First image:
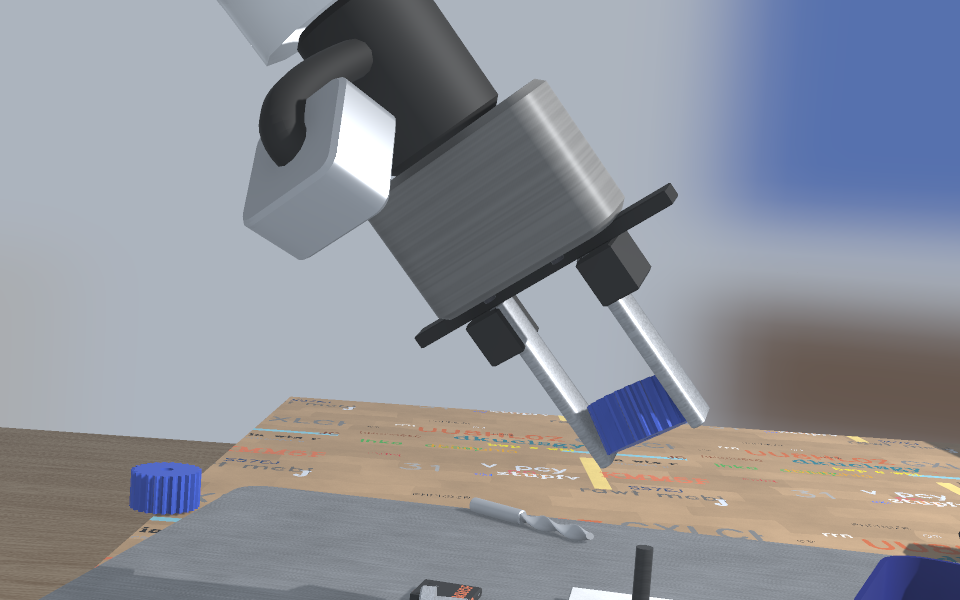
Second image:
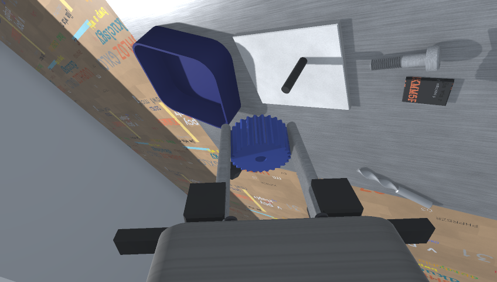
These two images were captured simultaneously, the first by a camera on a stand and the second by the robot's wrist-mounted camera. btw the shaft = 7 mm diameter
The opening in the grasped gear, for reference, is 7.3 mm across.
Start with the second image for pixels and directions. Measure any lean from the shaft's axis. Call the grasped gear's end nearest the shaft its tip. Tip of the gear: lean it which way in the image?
Right

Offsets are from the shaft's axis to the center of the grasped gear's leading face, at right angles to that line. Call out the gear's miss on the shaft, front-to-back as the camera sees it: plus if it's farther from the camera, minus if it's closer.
-2 mm

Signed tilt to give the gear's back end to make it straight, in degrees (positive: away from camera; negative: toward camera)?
+11°

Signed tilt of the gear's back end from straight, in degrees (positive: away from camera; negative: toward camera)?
-11°
